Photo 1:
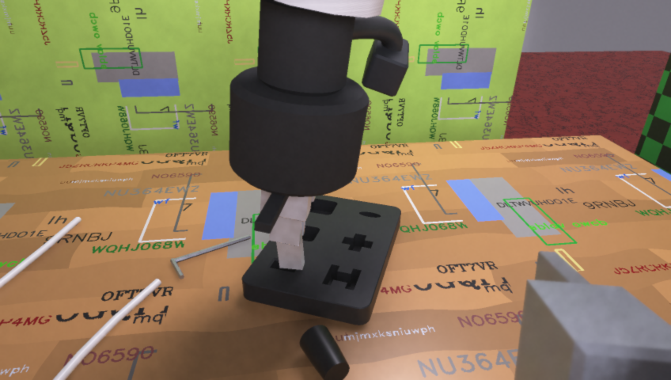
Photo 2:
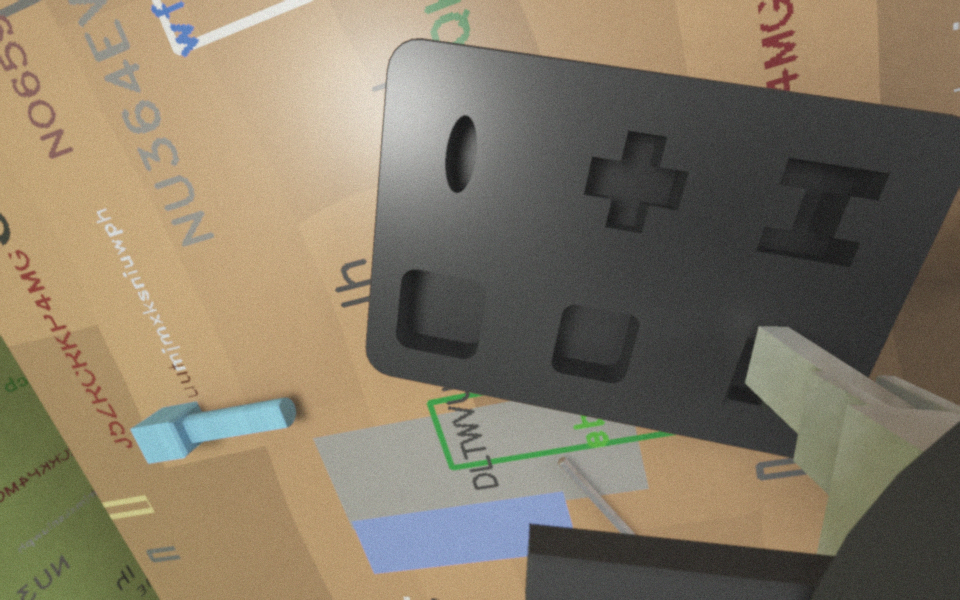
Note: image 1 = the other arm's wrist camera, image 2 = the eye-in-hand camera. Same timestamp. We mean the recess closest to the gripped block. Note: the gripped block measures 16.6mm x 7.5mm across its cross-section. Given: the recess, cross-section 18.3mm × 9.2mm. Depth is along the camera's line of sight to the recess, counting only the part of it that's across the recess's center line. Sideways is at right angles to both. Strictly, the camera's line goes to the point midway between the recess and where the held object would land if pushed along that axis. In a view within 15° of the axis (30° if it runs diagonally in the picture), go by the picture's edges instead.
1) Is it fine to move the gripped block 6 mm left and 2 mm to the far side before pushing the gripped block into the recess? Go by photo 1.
Not yet. Swing the gripped block's tail end 3 degrees right and 6 degrees to the far side, pivoting on its tip. Twist it 7 degrees clockwise, as seen from its tail end. Then make that move, and guide it straight in.
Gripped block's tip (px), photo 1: (292, 265)
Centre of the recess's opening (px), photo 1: (283, 264)
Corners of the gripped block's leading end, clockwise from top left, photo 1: (282, 260), (304, 262), (302, 270), (279, 268)
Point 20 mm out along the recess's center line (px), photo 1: (282, 242)
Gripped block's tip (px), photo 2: (765, 355)
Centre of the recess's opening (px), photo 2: (757, 375)
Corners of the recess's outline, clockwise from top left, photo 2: (751, 341), (787, 348), (762, 408), (728, 401)
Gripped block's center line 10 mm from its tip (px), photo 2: (788, 373)
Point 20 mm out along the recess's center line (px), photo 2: (794, 416)
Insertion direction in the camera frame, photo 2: [0.13, -0.31, 0.94]
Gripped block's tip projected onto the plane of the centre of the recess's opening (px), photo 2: (764, 353)
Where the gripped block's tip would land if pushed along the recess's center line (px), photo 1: (292, 266)
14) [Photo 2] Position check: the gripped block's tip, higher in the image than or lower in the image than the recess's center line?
Higher
